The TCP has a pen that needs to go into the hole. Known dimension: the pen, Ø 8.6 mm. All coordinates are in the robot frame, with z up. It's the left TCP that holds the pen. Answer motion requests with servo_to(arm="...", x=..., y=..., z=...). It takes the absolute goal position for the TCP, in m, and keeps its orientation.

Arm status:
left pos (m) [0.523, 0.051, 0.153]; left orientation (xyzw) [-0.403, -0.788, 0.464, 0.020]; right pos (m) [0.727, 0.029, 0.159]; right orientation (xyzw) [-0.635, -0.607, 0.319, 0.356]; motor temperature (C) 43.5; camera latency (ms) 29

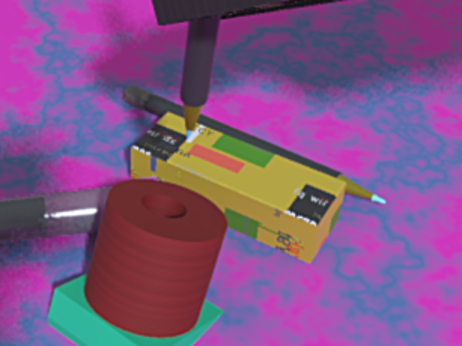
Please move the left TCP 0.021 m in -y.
servo_to(arm="left", x=0.523, y=0.030, z=0.153)
